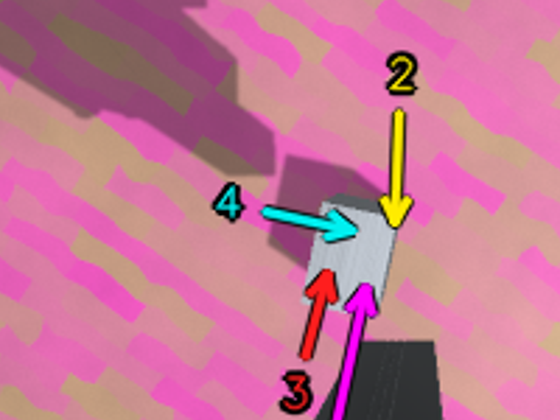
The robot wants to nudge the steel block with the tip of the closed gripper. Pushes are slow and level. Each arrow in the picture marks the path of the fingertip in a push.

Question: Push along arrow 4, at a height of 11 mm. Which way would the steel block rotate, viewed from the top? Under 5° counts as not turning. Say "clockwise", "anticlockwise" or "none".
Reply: clockwise
